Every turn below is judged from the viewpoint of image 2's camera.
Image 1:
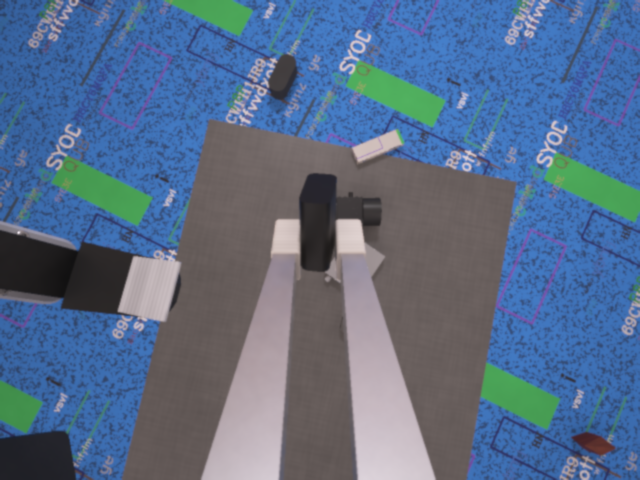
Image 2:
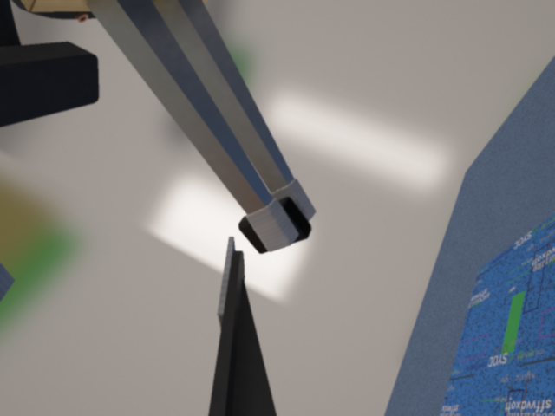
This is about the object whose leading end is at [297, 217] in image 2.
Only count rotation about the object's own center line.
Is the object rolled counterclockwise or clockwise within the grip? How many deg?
9° counterclockwise
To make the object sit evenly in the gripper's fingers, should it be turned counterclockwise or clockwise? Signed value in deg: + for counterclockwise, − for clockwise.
-9
